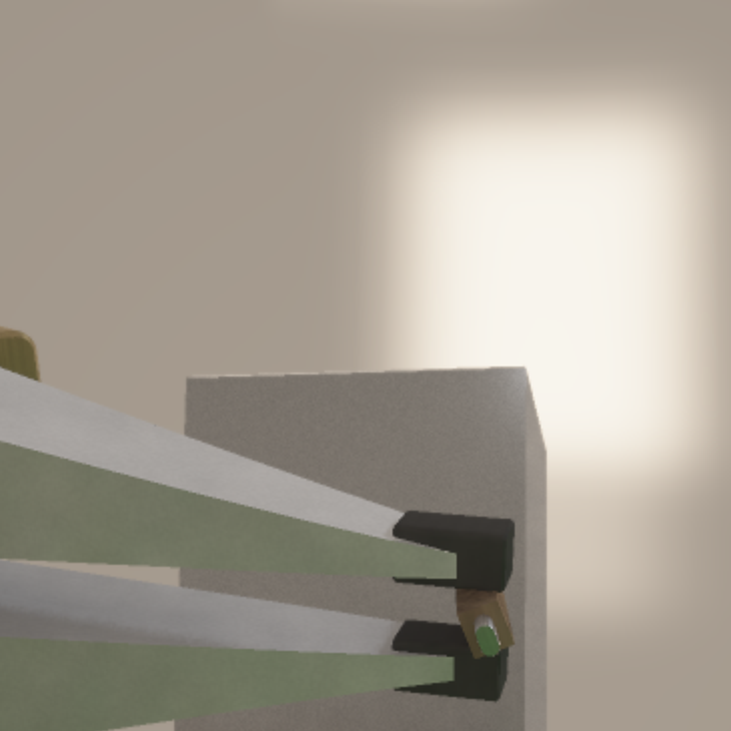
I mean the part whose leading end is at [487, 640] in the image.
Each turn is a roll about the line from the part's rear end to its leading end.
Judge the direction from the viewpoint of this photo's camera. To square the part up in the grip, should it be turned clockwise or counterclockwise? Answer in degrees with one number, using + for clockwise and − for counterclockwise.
23
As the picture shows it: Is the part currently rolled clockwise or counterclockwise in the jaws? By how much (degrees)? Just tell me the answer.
Counterclockwise, 23°
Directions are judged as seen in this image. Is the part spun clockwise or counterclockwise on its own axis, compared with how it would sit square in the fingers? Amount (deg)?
Counterclockwise, 23°
